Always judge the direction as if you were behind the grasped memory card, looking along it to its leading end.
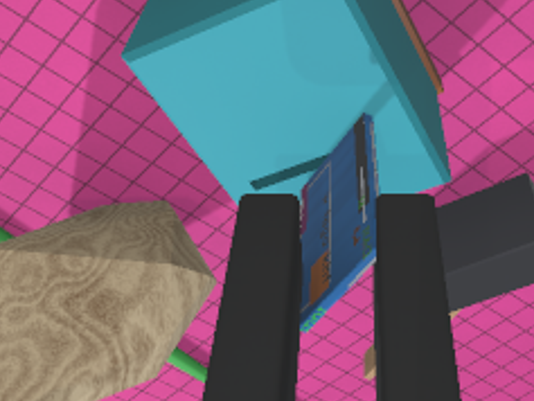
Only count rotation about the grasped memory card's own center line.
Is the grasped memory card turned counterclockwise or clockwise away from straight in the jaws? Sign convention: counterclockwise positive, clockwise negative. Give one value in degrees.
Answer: -32

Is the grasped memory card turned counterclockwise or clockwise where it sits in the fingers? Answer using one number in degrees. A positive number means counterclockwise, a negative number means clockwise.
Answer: -32
